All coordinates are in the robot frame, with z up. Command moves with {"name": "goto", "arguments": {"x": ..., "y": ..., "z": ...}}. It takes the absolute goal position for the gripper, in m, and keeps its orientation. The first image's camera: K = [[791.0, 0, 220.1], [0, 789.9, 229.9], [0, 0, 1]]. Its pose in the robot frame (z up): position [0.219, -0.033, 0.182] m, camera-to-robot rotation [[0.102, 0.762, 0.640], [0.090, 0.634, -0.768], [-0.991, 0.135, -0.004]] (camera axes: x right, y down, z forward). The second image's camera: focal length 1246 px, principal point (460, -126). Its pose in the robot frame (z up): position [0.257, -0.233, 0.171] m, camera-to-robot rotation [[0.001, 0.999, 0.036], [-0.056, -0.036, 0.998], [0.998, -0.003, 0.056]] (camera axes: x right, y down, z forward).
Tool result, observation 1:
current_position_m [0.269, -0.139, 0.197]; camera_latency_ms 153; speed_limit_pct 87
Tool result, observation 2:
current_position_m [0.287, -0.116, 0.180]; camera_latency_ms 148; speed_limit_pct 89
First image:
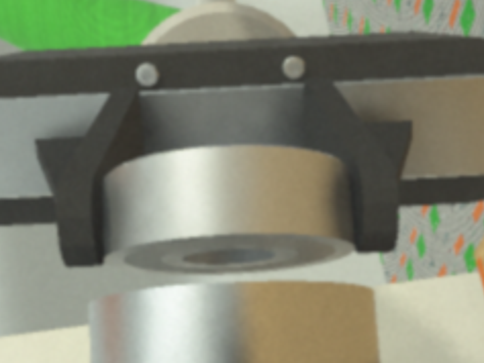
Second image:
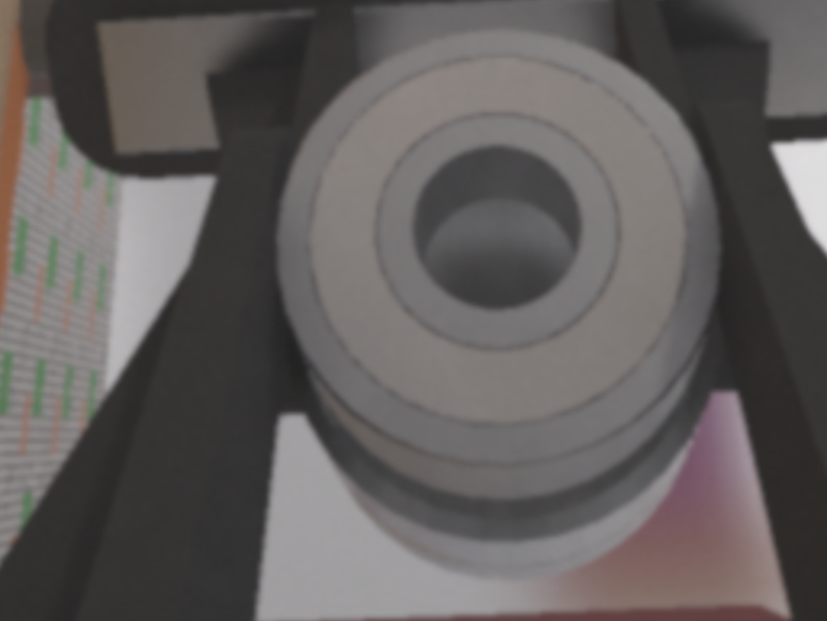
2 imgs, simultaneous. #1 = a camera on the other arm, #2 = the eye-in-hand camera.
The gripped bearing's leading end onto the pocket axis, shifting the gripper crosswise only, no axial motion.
{"name": "goto", "arguments": {"x": 0.287, "y": -0.116, "z": 0.180}}
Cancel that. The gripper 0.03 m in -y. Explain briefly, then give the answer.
Now at [0.287, -0.116, 0.180]
Move by [0.000, -0.030, 0.000]
x: 0.287 + 0.000 = 0.287
y: -0.116 - 0.030 = -0.146
z: 0.180 + 0.000 = 0.180
Answer: {"name": "goto", "arguments": {"x": 0.287, "y": -0.146, "z": 0.180}}
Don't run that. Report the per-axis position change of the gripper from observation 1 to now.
[0.018, 0.023, -0.017]
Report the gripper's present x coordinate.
0.287
